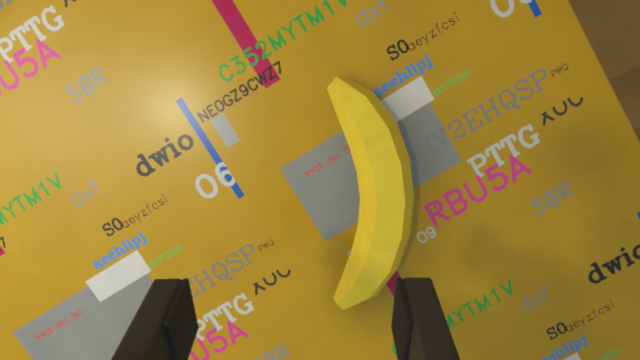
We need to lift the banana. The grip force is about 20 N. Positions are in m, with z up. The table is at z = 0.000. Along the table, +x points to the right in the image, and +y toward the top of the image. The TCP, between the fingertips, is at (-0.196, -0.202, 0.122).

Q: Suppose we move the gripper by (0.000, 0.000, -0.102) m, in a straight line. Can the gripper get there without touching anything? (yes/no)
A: no

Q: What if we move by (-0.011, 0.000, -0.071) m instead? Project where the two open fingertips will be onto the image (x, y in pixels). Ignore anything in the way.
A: (217, 243) and (348, 242)

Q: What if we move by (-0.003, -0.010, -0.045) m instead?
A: (220, 280) and (369, 279)

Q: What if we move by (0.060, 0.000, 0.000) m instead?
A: (370, 303) and (570, 303)

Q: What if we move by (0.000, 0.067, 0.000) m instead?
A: (185, 105) and (398, 104)

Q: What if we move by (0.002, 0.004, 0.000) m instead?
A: (200, 292) and (400, 291)

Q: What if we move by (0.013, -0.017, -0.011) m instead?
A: (239, 333) and (421, 332)
